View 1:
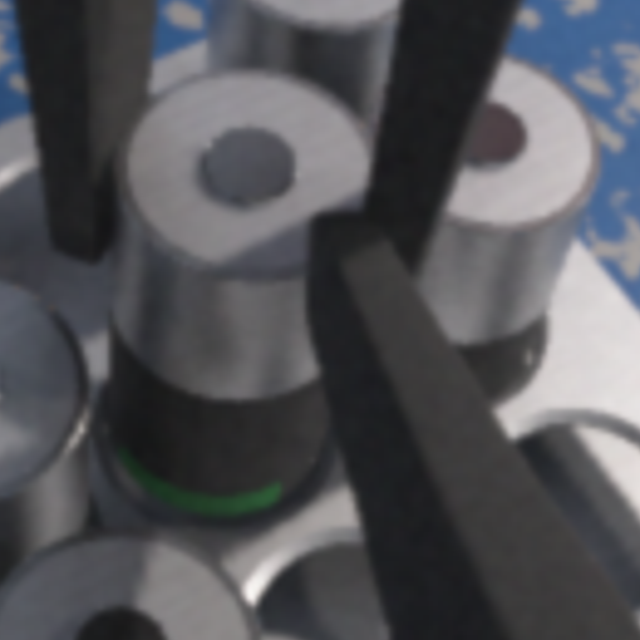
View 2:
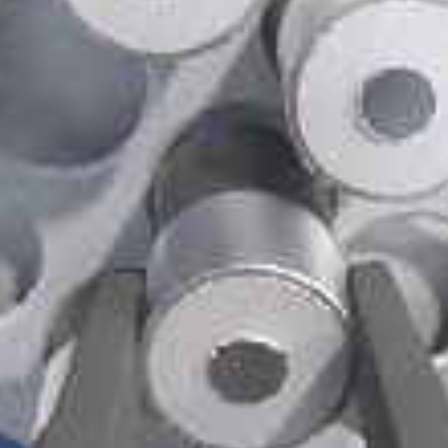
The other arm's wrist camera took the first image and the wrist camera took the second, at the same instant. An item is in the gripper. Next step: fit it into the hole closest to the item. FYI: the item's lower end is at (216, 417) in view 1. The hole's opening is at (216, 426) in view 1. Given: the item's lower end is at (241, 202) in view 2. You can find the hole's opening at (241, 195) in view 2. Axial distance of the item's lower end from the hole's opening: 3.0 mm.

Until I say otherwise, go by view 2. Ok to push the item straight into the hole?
Yes. It's lined up and straight, so slide it straight in.
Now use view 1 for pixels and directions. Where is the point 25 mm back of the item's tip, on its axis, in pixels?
(228, 327)
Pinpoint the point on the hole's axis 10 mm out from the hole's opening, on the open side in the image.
(220, 393)
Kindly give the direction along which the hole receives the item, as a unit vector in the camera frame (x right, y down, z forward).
[0.01, 0.55, 0.83]
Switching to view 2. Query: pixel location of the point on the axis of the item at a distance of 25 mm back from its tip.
(243, 259)
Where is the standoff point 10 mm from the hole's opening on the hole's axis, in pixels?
(242, 216)
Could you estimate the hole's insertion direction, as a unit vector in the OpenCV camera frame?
[-0.03, -0.48, 0.88]
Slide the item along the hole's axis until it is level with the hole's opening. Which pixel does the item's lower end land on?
(240, 196)
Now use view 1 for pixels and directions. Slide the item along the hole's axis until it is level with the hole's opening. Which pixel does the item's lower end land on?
(214, 427)
